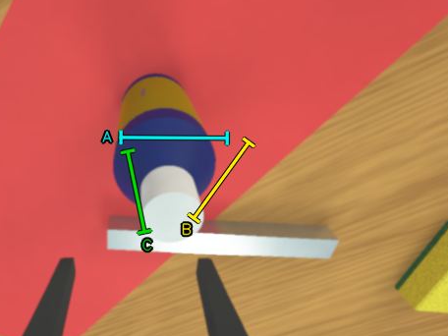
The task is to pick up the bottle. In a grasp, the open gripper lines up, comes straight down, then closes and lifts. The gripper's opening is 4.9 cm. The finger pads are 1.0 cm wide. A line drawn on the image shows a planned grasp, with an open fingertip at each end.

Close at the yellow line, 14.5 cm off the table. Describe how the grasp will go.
The fingers miss it, and close on air.
